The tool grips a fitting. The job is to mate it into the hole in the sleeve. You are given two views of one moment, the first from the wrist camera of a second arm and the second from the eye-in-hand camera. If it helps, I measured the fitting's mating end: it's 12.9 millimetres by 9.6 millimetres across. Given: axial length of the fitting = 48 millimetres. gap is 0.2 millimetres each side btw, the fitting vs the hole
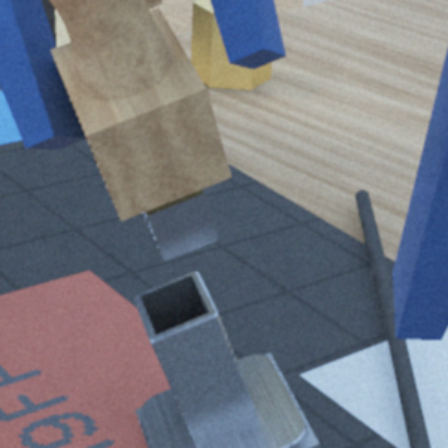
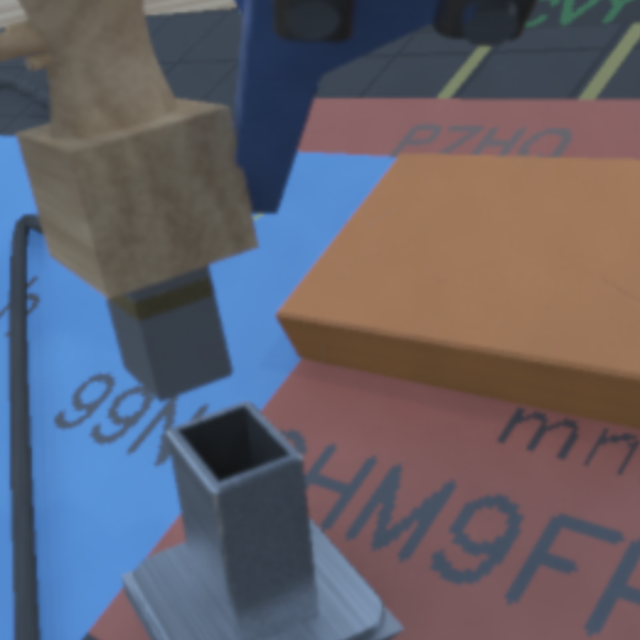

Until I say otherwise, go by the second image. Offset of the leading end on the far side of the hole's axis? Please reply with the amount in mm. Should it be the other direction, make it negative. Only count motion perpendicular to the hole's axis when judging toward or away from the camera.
-2.5

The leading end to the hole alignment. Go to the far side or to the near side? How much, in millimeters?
2.5 mm to the far side

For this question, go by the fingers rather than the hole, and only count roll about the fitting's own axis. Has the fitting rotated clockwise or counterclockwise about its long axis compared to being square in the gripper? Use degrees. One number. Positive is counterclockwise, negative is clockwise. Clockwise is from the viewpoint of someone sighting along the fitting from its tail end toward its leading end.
22.3

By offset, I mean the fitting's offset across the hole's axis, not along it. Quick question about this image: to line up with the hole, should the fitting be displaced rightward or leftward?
It should be displaced rightward.

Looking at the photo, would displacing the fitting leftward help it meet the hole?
No

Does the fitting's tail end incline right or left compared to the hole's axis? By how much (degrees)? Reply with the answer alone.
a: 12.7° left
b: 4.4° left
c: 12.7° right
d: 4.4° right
b

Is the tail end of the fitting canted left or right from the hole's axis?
Left

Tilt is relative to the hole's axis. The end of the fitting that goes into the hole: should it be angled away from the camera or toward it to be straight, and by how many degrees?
Away from the camera, 9.5°

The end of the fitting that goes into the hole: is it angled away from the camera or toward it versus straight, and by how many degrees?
Toward the camera, 9.5°
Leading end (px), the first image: (180, 229)
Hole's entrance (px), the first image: (174, 304)
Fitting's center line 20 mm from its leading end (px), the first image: (147, 132)
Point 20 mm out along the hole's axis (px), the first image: (134, 208)
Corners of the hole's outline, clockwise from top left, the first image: (140, 296), (191, 275), (209, 312), (155, 335)
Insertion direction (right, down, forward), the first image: [0.28, 0.71, 0.64]
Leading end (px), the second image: (177, 374)
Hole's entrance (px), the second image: (232, 442)
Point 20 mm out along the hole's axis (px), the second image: (212, 306)
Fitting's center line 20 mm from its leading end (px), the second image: (138, 217)
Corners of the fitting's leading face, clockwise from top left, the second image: (127, 372), (193, 348), (231, 375), (160, 402)
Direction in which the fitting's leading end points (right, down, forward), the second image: [0.22, 0.92, 0.31]
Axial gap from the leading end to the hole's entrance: 12.9 mm
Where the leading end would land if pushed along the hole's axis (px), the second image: (192, 460)
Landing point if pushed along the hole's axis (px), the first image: (204, 289)

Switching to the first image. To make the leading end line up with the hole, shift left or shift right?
Left

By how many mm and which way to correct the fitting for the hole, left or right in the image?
5.9 mm left

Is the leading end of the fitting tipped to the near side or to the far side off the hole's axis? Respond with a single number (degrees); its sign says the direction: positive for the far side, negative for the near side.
10.4

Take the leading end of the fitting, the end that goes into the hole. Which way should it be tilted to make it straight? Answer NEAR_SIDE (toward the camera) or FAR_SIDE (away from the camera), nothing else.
NEAR_SIDE
